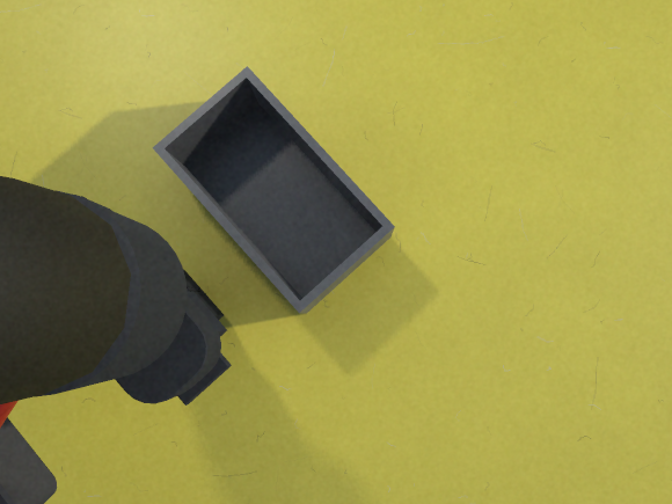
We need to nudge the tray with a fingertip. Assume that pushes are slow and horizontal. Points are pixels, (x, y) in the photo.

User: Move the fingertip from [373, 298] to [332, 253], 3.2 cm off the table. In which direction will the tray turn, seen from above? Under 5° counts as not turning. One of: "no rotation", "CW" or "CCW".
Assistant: no rotation
